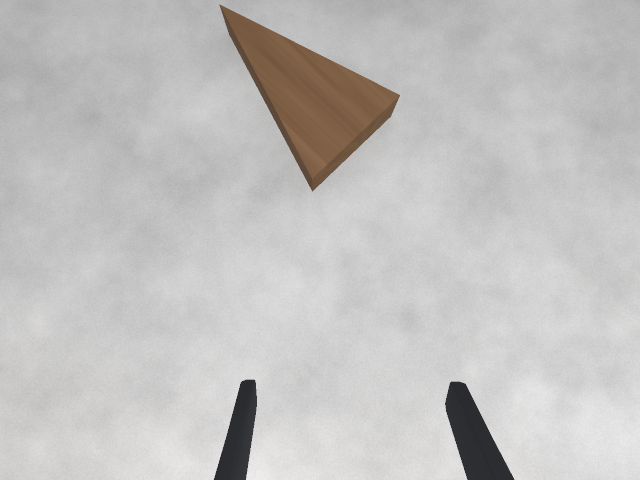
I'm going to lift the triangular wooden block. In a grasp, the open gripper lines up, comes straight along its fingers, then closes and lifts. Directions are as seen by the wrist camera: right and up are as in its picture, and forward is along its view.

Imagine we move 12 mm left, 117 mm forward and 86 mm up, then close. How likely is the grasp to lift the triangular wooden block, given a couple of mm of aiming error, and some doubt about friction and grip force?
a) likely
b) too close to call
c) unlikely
b
